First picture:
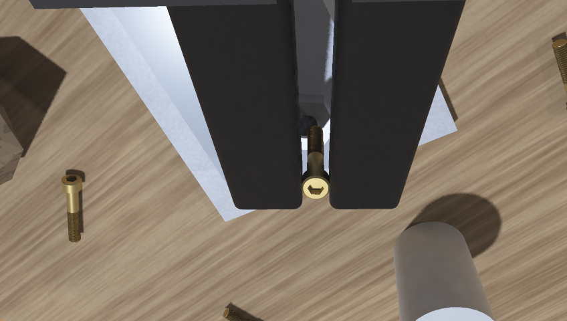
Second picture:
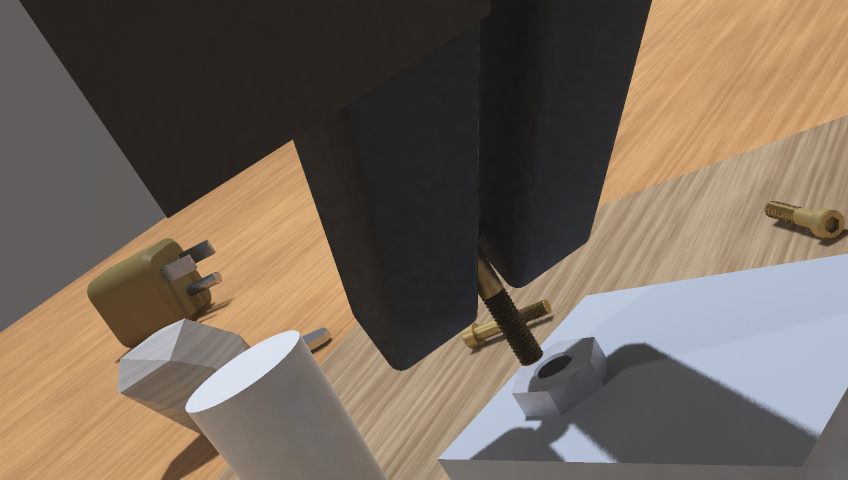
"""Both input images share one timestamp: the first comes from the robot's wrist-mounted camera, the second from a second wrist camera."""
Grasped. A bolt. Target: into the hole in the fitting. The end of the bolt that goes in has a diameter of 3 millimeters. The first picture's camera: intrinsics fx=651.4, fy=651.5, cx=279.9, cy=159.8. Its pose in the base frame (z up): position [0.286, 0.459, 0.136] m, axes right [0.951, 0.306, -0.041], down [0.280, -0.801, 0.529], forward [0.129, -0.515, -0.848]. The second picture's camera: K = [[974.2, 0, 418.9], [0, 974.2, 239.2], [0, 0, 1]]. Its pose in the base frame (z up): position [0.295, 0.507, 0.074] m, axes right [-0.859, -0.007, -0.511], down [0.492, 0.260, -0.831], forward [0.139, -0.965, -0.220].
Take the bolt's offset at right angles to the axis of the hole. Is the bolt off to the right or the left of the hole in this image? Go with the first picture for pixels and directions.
The right
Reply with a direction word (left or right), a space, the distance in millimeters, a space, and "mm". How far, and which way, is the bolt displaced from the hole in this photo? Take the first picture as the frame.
right 1.7 mm
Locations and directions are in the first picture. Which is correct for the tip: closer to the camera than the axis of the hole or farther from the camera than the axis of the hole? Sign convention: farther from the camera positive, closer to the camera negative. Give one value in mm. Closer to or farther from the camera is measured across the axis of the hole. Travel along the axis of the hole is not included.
0.0
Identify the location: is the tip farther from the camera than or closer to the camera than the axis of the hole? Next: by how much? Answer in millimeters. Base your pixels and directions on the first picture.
0.0 mm
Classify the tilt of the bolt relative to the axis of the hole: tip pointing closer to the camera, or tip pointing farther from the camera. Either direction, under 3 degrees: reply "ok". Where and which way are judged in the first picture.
ok
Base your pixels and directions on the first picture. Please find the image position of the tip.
(315, 132)
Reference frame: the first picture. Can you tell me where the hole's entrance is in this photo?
(306, 126)
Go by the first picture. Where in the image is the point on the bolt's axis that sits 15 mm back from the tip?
(315, 176)
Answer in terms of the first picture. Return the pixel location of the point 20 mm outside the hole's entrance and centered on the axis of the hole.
(305, 186)
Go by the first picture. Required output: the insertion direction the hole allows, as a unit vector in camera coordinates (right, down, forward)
[0.04, -0.53, 0.85]
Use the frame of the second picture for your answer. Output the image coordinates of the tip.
(532, 359)
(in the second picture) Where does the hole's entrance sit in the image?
(553, 364)
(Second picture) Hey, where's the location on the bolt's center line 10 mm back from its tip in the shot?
(489, 287)
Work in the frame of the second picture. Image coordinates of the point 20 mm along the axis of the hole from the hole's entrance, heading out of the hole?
(466, 220)
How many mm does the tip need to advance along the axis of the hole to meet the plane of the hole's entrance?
2.1 mm
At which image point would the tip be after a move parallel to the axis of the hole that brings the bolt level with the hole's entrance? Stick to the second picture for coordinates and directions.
(541, 373)
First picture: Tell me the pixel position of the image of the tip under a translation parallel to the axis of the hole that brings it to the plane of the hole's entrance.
(315, 126)
